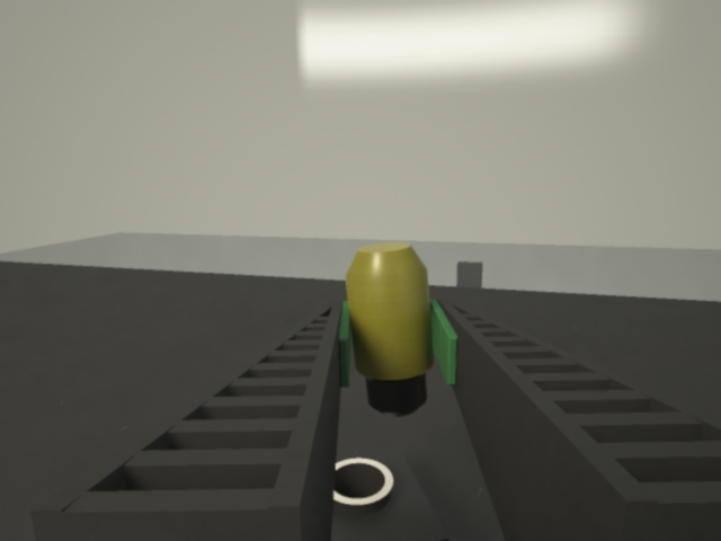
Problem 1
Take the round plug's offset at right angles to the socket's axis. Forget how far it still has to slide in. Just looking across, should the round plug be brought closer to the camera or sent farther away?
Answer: farther away

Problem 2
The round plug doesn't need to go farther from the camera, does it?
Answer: Yes, it does.

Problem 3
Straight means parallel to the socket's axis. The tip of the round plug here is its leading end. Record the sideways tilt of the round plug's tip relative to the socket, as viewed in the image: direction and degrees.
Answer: Right, 5°

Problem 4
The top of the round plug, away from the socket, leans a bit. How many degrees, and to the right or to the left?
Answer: 5° to the left

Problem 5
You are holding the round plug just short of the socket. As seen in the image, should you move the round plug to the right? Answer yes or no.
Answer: No
